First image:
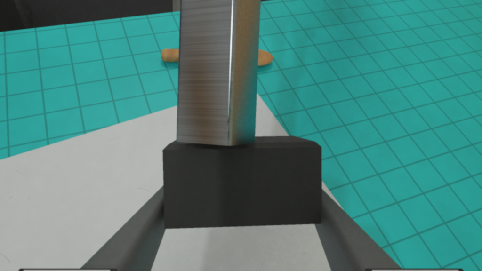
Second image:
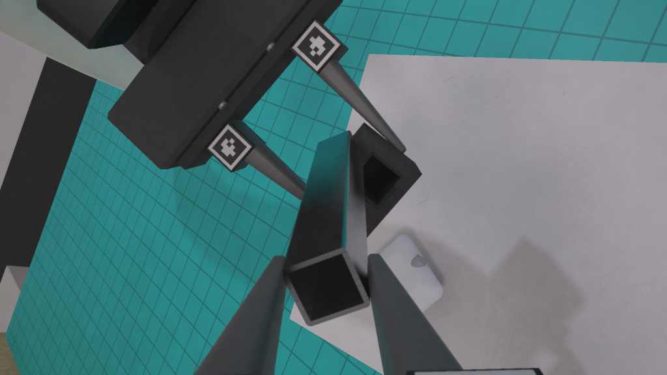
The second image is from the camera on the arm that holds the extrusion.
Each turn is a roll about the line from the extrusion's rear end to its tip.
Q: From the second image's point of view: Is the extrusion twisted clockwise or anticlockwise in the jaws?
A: anticlockwise
